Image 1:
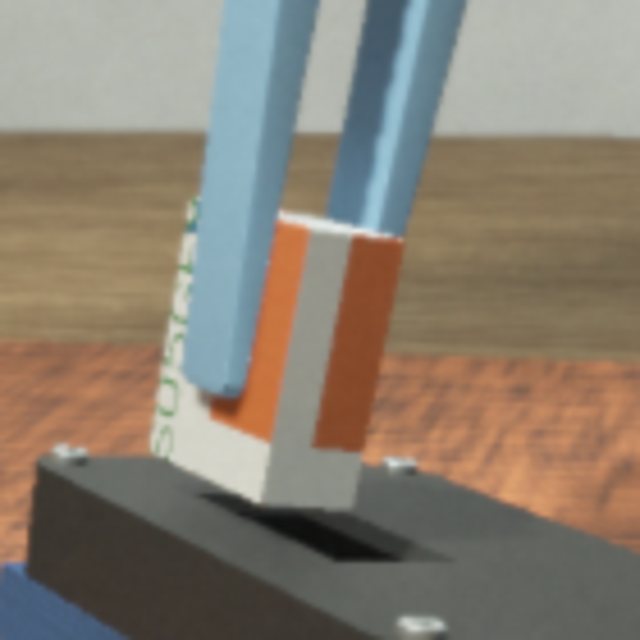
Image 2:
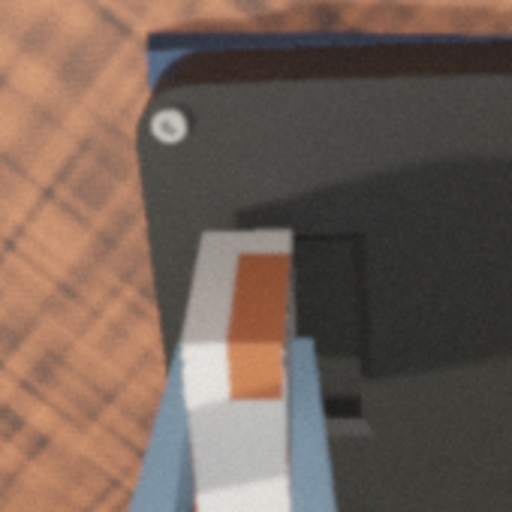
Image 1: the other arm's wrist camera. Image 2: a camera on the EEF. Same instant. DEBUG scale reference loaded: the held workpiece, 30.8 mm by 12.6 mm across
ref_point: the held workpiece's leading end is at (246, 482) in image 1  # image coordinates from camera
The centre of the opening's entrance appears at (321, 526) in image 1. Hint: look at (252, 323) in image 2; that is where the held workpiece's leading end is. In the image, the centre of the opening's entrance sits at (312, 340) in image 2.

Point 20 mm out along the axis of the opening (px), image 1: (347, 362)
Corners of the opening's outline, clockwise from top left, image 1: (212, 496), (303, 498), (438, 558), (341, 557)
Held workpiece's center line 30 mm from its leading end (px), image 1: (291, 231)
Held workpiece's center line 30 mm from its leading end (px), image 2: (240, 440)
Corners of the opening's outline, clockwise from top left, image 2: (259, 248), (352, 245), (361, 425), (276, 426)
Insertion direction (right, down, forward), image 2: [0.07, -0.51, 0.85]
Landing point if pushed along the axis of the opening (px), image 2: (255, 309)
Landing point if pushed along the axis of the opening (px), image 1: (241, 515)
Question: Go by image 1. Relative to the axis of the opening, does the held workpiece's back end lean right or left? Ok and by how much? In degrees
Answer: Right, 2°
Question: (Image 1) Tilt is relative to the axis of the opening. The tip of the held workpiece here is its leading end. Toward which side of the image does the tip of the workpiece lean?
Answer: Left
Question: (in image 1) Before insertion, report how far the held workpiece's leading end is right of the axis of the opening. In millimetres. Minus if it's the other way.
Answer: -10.0
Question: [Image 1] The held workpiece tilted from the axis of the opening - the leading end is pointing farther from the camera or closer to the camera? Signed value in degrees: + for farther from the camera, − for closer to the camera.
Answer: -2
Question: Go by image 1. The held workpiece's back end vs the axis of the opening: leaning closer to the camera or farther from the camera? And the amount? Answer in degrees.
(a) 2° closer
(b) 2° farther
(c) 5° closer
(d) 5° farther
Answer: b
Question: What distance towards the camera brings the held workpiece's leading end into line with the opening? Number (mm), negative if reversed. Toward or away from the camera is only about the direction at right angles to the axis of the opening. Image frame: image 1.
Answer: 0.4
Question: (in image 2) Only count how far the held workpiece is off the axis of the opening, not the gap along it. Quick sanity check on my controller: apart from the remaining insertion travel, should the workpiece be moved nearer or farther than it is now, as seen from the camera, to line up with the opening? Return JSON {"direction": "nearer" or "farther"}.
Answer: {"direction": "farther"}
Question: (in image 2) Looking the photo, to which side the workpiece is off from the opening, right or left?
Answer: Left
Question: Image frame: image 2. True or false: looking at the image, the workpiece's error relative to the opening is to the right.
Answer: False
